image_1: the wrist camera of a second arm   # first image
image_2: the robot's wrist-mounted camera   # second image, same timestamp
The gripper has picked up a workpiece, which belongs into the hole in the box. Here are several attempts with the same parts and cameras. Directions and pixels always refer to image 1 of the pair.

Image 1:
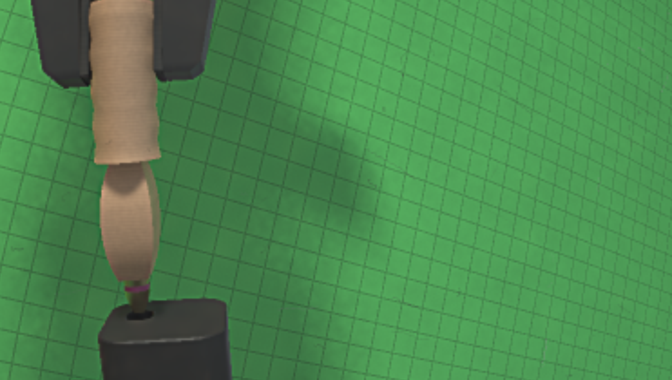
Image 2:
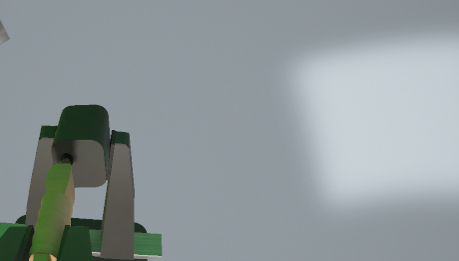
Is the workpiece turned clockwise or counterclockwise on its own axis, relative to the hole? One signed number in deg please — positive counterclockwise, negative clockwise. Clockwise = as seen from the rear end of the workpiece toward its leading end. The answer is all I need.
0

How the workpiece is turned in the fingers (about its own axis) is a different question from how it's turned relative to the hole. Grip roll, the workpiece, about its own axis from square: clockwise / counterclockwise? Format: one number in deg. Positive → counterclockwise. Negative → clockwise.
0

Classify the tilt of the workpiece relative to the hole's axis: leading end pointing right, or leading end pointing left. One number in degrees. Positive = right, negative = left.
0
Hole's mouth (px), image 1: (140, 315)
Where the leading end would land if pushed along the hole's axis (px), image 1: (140, 315)
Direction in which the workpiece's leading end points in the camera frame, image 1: [0.02, 0.97, 0.23]

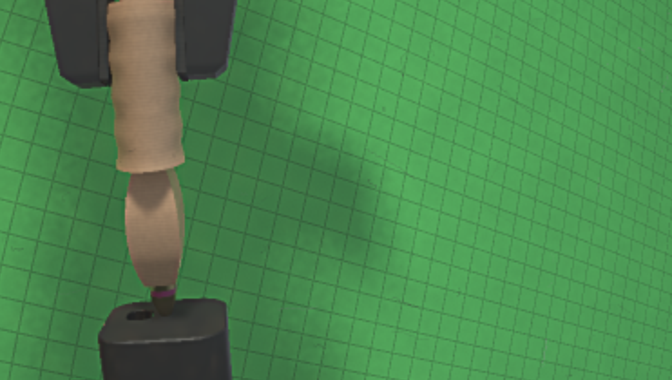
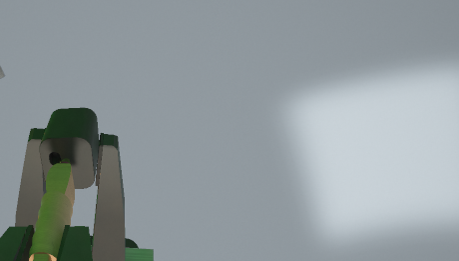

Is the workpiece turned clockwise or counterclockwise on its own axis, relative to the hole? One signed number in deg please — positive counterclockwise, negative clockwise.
0

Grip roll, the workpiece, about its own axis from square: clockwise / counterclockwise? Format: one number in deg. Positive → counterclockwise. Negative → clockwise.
0

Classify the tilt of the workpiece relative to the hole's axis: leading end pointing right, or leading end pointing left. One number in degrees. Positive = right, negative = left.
2
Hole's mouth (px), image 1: (140, 315)
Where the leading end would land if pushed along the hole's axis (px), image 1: (166, 314)
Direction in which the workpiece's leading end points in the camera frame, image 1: [0.02, 0.95, 0.32]

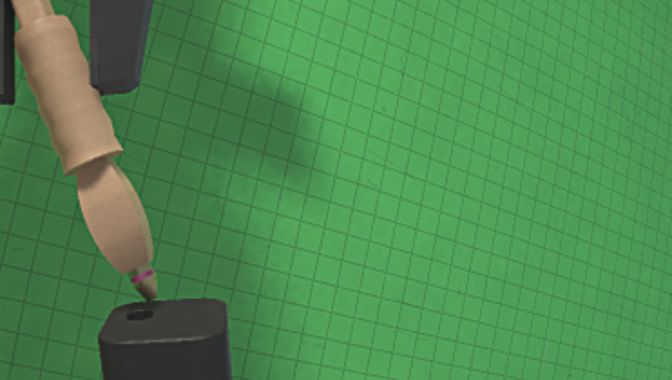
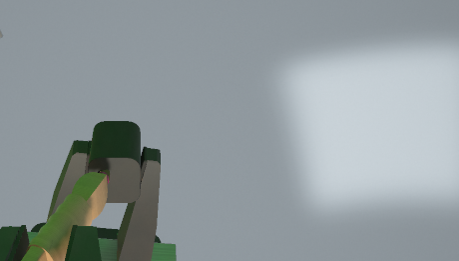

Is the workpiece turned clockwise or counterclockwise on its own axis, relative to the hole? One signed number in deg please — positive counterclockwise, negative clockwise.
2

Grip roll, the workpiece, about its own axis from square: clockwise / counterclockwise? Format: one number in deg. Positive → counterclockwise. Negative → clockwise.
-1

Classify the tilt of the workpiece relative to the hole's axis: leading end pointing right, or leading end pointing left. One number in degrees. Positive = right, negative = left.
19
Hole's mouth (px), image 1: (140, 315)
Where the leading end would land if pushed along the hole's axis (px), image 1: (153, 309)
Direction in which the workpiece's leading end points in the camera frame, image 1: [0.38, 0.91, 0.18]

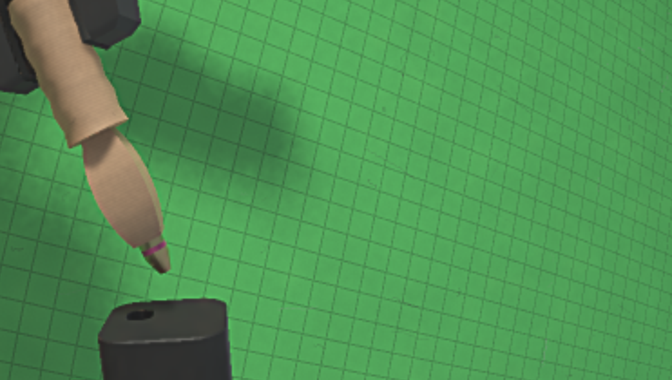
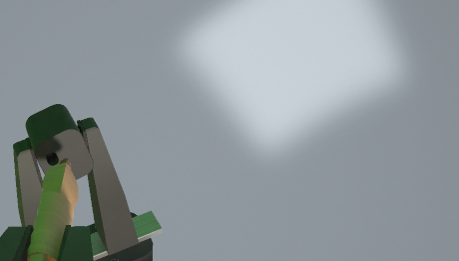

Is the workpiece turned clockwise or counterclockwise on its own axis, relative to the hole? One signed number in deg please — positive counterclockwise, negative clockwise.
3

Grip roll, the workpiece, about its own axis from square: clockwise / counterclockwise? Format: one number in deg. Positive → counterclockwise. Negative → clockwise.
17

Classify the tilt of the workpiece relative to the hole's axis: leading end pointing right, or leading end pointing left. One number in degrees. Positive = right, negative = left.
22
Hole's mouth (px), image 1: (140, 315)
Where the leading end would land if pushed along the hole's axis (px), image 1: (169, 312)
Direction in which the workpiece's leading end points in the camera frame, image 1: [0.40, 0.88, 0.27]

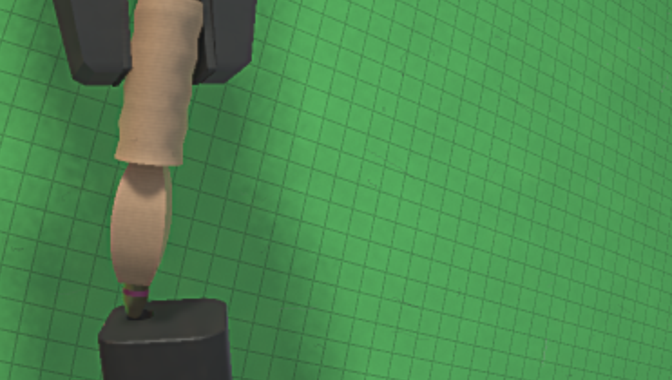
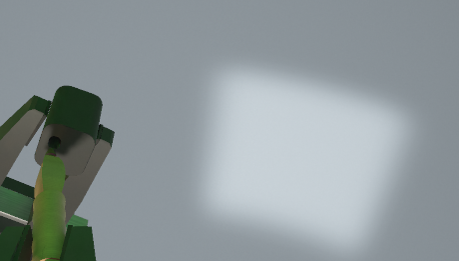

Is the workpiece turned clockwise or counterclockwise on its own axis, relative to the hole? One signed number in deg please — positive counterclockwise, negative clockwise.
0

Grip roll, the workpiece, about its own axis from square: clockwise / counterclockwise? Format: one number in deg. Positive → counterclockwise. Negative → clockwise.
-25

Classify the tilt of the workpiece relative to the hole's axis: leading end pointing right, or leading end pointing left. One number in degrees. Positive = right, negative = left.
-10
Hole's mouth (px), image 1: (140, 315)
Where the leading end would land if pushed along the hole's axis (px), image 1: (134, 321)
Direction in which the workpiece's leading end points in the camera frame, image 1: [-0.15, 0.97, 0.19]

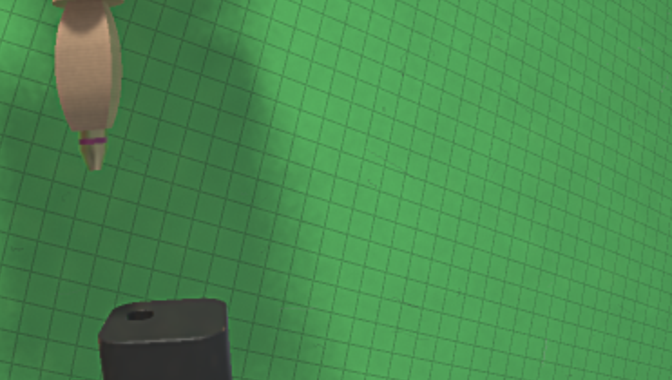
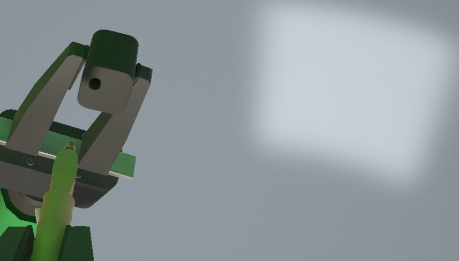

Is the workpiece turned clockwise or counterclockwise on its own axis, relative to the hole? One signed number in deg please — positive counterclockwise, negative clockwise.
1

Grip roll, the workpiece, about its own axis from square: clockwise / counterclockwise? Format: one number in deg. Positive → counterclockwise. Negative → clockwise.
-15

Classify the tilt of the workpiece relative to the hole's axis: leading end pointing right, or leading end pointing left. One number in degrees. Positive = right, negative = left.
0
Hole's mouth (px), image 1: (140, 315)
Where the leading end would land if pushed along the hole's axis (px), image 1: (109, 331)
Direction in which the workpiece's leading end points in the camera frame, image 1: [0.02, 0.97, 0.23]
